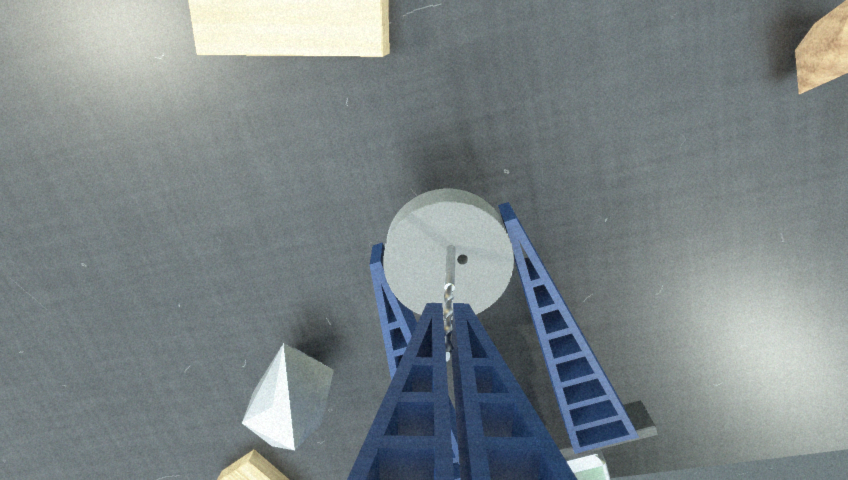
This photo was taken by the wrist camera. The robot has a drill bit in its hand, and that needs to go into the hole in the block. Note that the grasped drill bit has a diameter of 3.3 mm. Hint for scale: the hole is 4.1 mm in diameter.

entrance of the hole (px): (462, 259)
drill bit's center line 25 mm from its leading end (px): (449, 284)
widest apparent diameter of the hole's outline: 11 px
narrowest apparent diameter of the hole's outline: 10 px
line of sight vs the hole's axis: 24 deg
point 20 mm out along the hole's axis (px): (466, 283)
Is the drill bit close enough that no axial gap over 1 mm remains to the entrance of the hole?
yes
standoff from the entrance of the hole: 0 mm
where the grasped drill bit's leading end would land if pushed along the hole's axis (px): (451, 248)
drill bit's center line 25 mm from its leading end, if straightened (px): (454, 278)
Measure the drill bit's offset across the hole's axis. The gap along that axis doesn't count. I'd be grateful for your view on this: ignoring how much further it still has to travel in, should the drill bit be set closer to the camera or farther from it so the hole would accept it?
farther
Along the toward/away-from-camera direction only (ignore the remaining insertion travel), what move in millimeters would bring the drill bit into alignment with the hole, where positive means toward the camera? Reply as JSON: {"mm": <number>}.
{"mm": -5}
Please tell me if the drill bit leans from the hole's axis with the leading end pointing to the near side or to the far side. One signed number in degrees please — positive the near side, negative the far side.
4
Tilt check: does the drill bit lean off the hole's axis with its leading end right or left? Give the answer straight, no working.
right
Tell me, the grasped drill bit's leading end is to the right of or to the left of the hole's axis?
left
